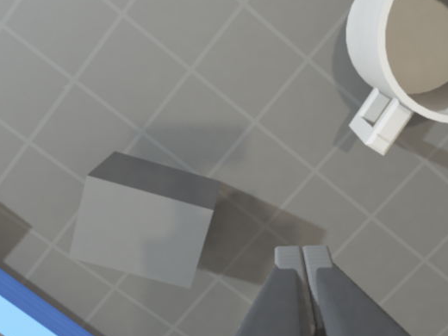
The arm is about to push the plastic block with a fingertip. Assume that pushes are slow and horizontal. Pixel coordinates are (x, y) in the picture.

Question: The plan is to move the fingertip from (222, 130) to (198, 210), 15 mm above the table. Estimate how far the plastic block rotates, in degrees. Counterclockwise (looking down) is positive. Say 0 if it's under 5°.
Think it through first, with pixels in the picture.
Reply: In the picture, it goes mostly down.
The center of mass is at (150, 216). Projected to the push's height, it's at (154, 209).
The push's line passes right of the center of mass.
Pushing down, right of the center of mass, turns it clockwise.
Answer: -30
